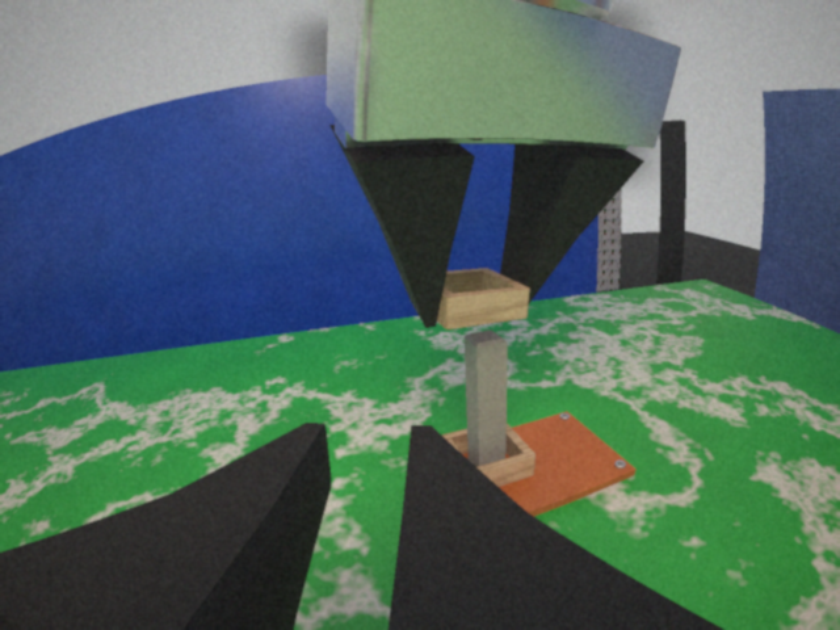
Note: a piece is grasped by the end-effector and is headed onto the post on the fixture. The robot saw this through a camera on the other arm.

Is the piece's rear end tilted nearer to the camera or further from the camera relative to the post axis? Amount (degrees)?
0 deg
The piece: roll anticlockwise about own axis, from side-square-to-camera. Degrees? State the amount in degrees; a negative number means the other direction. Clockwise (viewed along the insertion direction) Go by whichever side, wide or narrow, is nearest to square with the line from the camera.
27
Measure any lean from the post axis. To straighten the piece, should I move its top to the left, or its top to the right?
Top to the left
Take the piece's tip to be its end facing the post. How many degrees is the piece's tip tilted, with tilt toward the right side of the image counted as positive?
-4°
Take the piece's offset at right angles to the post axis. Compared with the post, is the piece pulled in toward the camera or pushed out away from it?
Pulled in
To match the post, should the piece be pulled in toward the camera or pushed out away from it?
Pushed out
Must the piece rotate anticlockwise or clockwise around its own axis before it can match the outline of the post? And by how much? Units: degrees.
4 deg clockwise
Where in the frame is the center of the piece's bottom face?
(468, 309)
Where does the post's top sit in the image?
(485, 336)
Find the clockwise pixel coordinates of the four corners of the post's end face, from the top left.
(467, 334), (491, 329), (502, 338), (478, 343)
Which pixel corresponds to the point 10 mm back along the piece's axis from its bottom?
(469, 284)
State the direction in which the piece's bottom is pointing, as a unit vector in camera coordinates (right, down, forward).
[-0.01, 0.94, 0.34]
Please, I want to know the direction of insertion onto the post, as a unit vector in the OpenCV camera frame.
[0.07, 0.94, 0.33]
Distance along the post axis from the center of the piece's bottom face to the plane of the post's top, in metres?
0.0122 m
